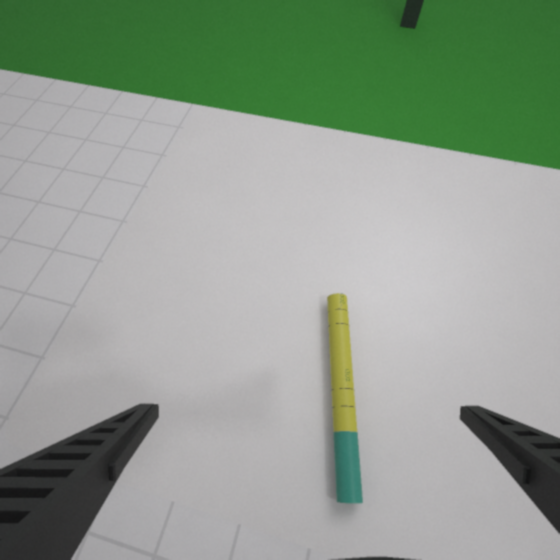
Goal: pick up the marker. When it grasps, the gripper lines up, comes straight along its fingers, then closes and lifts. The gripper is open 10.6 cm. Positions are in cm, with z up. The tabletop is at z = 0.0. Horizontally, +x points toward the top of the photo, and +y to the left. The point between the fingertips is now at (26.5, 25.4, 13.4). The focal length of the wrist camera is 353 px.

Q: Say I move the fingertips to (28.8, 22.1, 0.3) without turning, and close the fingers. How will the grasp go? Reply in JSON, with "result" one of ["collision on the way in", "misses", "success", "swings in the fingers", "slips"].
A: {"result": "success"}
